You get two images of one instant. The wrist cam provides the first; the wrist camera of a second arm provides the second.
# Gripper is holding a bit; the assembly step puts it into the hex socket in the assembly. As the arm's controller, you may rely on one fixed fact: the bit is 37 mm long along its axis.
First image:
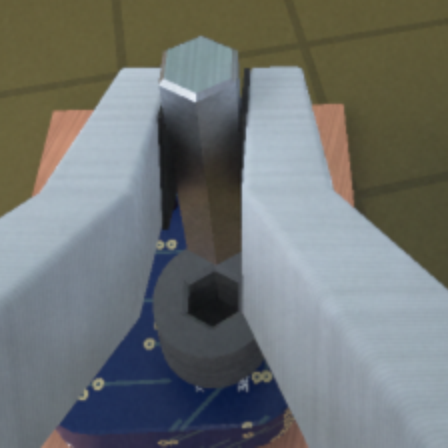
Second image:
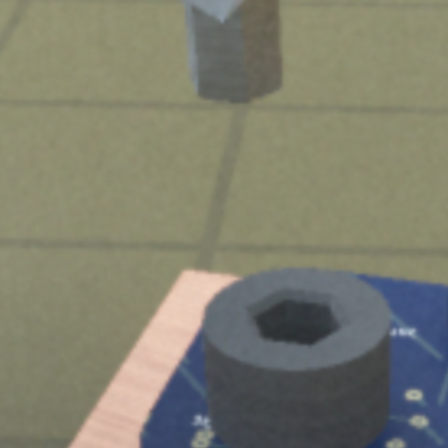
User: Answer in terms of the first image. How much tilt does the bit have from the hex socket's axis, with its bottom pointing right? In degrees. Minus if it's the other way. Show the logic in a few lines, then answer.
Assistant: Bottom at [218, 235]
30 mm back along its center line: [203, 104]
If it were straight, that would be at [205, 100]
The difference has a component of 2.5 px left
At about 8.66 px/mm, that's 2.5 / 8.66 = 0.3 mm
Its top leans asin(0.3 / 30) = 1° that way, so its bottom points right
So: 1
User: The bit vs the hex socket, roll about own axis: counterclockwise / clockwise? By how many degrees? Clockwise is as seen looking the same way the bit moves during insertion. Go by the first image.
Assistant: Clockwise, 1°
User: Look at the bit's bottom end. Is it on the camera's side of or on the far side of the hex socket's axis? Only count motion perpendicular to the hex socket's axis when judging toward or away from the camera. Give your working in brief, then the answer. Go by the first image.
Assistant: The first image: bottom at [218, 235], hex socket at [213, 295]
The second image: bottom at [236, 87], hex socket at [296, 316]
Let g be the gap along the axis, d the offset away from the first image's camera, and s the offset to the right in the first image
s ≈ 1.8 mm
In the first image it looks 7.8 mm out along the axis: 0.45 g + 0.9 d - 0.01 s = 7.8
In the second image it looks 23.0 mm out along the axis: 0.84 g - 0.08 d - 0.54 s = 23.0
Solving: g = 28.0 mm, d = -5.3 mm
So: Camera's side
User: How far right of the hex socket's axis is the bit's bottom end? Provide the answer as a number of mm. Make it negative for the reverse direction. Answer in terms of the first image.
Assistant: 1.8
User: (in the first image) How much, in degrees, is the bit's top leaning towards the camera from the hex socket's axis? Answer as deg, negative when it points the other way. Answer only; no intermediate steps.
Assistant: 1
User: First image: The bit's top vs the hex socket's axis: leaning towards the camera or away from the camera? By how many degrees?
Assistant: Towards, 1°
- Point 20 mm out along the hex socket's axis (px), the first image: [206, 234]
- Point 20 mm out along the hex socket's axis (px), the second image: [292, 153]
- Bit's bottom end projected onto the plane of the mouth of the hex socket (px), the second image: [247, 322]
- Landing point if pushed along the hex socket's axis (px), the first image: [227, 323]
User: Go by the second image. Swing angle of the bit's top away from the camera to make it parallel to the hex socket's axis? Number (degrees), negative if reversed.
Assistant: -1
